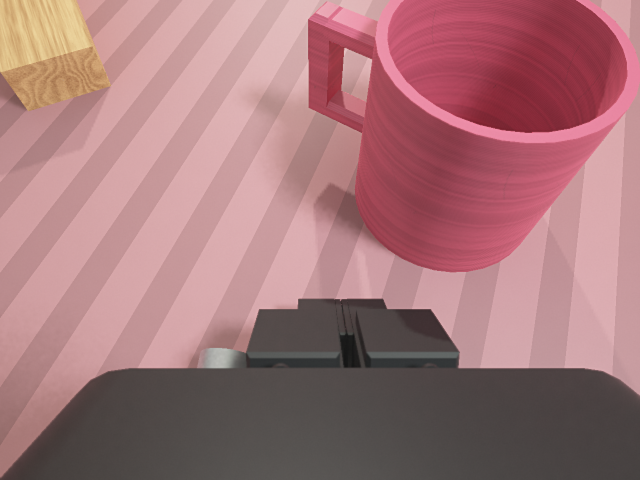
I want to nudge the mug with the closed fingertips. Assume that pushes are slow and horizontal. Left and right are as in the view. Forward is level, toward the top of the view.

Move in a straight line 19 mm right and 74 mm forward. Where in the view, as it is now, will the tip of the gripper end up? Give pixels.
(380, 161)

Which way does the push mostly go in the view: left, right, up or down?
up

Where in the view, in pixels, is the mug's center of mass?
(448, 137)

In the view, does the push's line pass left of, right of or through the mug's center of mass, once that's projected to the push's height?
Left of it

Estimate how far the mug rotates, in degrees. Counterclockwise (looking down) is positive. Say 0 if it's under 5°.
-20
